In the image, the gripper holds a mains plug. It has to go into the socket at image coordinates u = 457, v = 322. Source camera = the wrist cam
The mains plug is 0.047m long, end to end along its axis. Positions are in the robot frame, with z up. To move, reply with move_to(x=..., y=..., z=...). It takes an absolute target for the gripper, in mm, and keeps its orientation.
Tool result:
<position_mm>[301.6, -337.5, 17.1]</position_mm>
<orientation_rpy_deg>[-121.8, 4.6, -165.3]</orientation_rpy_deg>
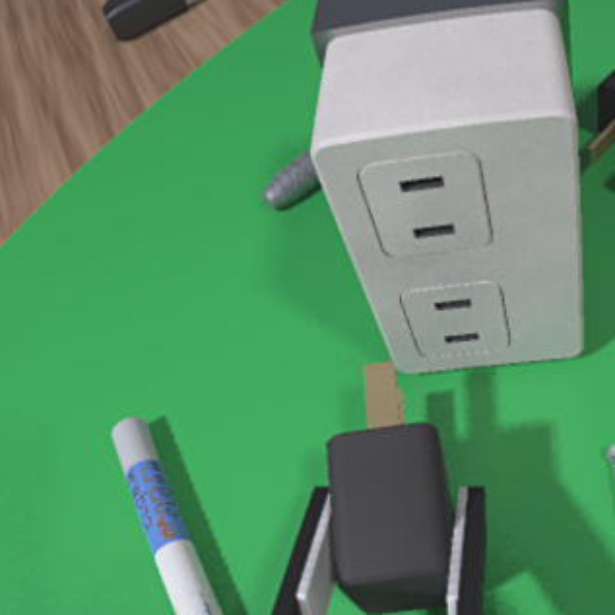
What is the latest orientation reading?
[-121.8, 4.6, -165.3]
